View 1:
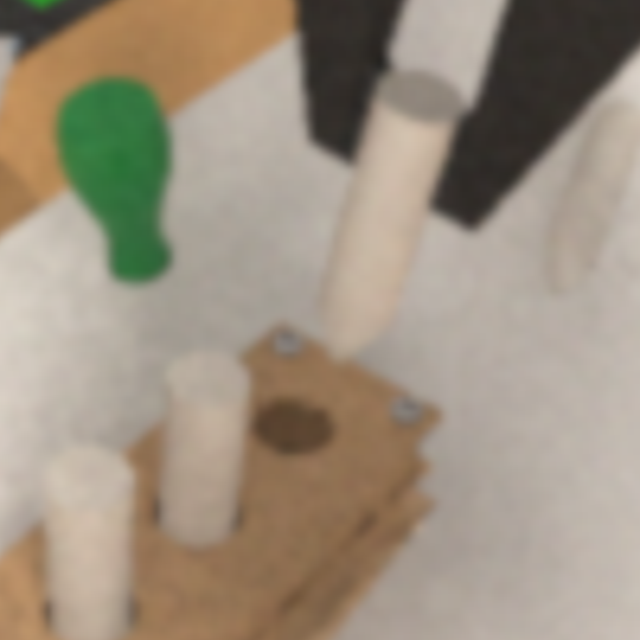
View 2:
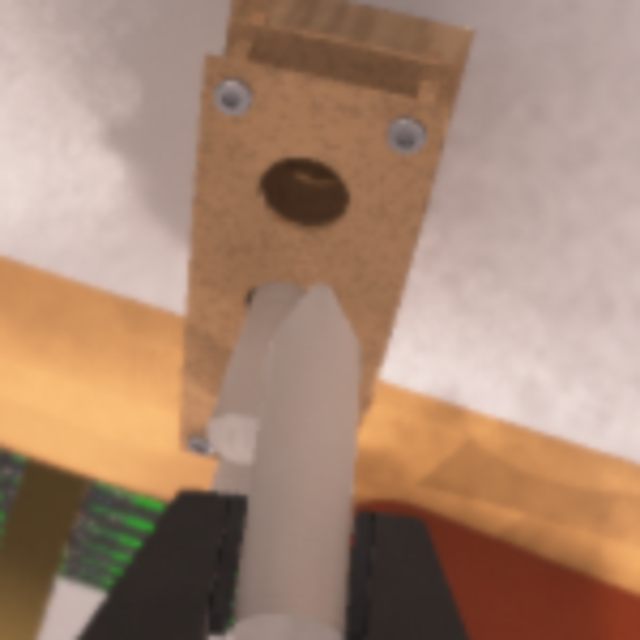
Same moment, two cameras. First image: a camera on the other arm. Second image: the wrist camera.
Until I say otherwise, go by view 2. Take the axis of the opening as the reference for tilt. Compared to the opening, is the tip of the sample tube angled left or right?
Left.
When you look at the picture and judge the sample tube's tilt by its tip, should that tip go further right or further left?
The tip should go further right.
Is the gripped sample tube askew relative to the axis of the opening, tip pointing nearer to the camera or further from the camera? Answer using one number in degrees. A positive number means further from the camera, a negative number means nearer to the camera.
-1
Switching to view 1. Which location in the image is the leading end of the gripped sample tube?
(339, 354)
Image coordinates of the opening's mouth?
(293, 425)
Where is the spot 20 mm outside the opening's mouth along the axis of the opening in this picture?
(304, 346)
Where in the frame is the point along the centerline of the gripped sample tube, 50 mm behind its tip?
(408, 137)
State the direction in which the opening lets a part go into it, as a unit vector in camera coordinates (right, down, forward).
[-0.15, 0.67, 0.72]
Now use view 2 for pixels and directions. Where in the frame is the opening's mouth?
(303, 195)
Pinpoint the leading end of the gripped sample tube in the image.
(320, 291)
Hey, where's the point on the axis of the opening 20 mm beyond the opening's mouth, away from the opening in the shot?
(278, 270)
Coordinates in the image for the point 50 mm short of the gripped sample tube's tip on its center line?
(292, 580)
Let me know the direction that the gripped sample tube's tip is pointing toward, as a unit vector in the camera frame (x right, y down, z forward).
[0.05, -0.73, 0.68]
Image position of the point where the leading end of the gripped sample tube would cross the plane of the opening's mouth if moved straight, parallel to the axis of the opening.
(345, 205)
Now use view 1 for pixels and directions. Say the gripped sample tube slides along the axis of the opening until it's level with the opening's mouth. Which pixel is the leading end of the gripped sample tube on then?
(324, 443)
